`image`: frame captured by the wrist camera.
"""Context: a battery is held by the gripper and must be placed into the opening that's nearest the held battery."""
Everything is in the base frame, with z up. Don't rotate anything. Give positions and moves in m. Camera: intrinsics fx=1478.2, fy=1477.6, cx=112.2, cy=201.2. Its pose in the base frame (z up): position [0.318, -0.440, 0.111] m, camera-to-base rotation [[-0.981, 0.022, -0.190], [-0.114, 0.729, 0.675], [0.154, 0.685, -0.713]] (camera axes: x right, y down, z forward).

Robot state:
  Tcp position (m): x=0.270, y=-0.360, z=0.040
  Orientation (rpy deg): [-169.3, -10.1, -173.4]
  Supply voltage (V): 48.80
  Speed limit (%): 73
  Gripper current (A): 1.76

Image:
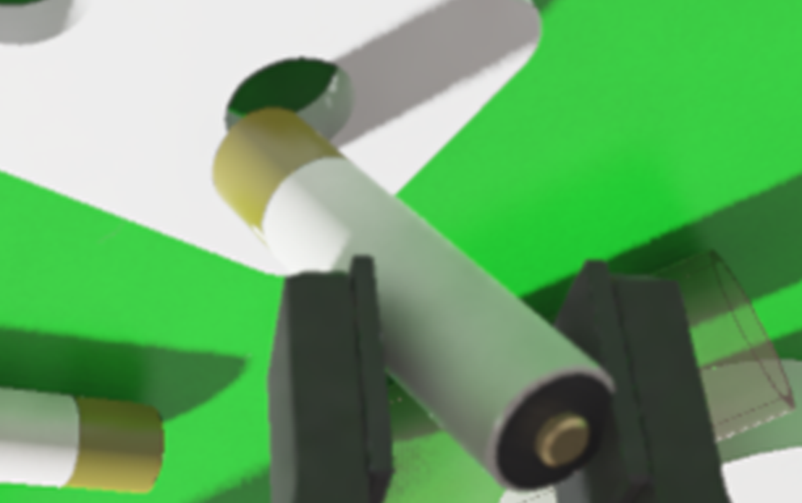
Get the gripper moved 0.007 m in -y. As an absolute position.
x=0.270, y=-0.367, z=0.040
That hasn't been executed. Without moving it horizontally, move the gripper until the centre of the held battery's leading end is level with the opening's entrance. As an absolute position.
x=0.270, y=-0.360, z=0.038
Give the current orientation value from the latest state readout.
[-169.3, -10.1, -173.4]
